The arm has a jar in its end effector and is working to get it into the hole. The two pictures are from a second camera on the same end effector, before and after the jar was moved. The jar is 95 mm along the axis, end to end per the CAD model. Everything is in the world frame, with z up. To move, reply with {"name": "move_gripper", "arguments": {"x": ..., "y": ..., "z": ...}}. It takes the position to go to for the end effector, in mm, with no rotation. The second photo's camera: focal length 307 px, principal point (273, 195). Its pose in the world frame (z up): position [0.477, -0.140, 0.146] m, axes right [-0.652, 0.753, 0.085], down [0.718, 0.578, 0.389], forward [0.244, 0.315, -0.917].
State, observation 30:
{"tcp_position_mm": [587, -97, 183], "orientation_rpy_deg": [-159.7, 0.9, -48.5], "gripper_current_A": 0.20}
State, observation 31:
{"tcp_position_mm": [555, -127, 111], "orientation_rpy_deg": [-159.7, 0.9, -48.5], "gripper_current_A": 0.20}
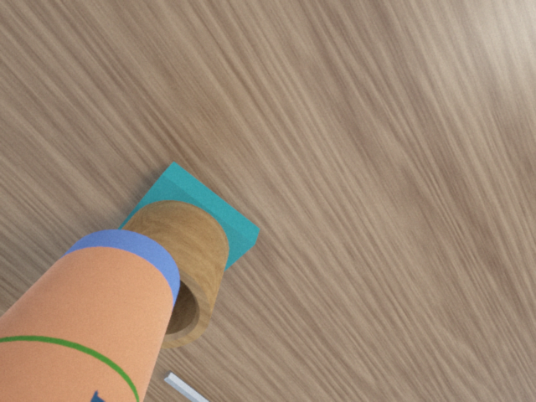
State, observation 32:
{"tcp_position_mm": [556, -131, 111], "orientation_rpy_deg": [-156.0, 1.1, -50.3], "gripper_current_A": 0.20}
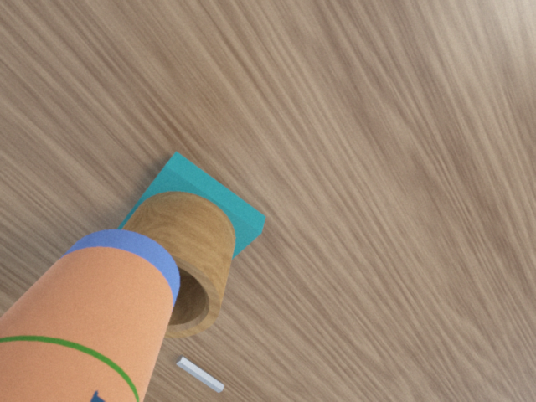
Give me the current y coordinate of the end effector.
-131

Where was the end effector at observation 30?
[587, -97, 183]

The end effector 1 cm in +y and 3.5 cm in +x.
{"name": "move_gripper", "arguments": {"x": 591, "y": -121, "z": 111}}
